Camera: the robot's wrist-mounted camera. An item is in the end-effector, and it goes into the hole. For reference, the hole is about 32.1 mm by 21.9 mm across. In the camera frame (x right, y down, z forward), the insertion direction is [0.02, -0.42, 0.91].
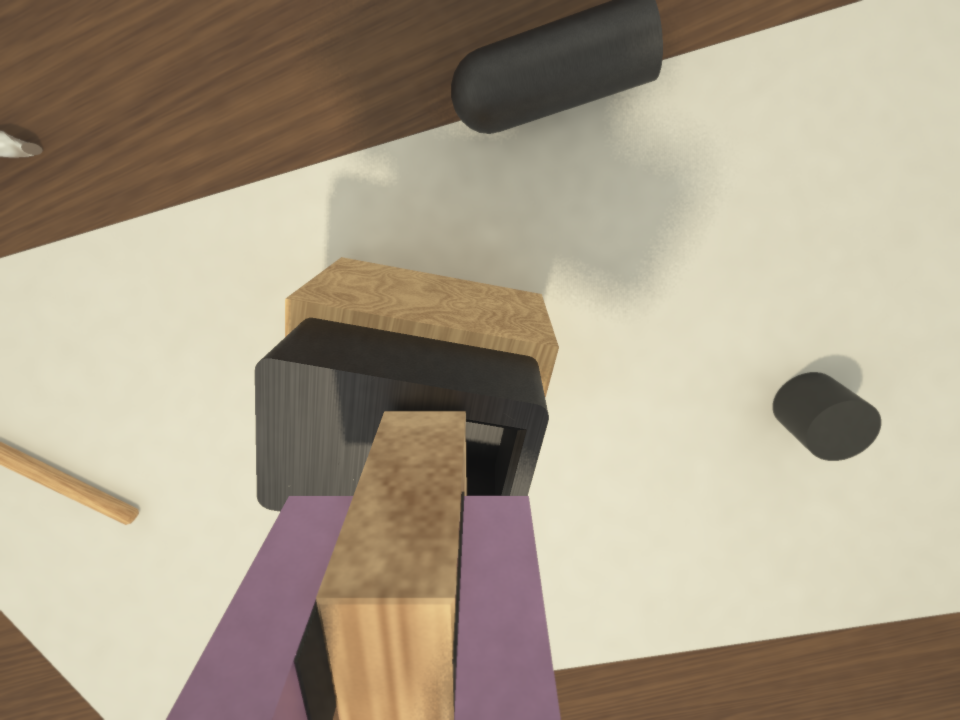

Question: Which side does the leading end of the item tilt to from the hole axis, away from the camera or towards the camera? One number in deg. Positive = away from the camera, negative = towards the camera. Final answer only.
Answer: 1
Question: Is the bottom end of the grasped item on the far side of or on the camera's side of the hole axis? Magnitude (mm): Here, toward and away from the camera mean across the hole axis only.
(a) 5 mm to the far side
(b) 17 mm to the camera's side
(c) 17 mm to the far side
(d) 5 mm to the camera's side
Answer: d
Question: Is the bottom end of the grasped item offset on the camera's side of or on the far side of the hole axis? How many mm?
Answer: 5 mm to the camera's side
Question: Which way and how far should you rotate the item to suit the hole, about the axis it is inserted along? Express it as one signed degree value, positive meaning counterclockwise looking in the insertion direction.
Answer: -10°
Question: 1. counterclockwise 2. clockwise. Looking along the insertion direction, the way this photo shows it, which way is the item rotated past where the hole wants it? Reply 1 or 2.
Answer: 1
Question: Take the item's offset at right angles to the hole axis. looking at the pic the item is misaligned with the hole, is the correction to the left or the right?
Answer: to the right
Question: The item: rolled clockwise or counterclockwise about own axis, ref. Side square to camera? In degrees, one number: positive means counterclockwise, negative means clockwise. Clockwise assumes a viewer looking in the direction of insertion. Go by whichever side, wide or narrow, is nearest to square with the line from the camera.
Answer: 10
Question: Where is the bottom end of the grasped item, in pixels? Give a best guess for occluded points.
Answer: (427, 460)
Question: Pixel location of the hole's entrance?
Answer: (467, 475)
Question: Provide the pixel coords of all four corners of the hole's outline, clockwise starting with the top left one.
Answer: (437, 420), (518, 434), (495, 525), (421, 513)
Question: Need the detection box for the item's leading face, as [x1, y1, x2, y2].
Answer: [387, 412, 464, 504]
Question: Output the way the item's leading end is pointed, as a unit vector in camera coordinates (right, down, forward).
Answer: [0.00, -0.41, 0.91]
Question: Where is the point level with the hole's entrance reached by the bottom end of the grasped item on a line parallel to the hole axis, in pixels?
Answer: (428, 455)
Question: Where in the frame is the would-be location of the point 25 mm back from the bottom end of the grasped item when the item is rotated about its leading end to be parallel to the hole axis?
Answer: (414, 526)
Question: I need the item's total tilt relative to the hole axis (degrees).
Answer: 2
